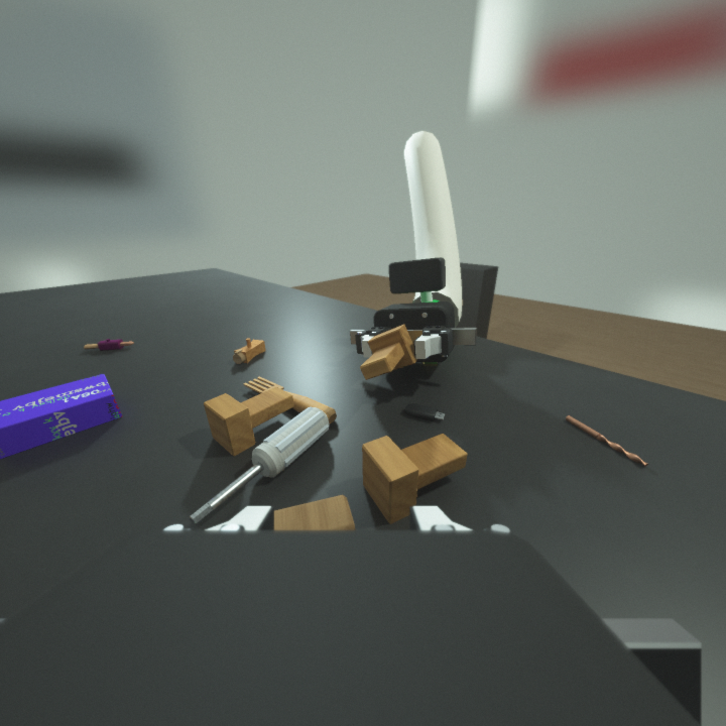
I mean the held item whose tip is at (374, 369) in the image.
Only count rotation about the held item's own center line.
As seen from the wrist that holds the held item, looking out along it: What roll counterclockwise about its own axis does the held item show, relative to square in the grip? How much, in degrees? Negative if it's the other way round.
-20
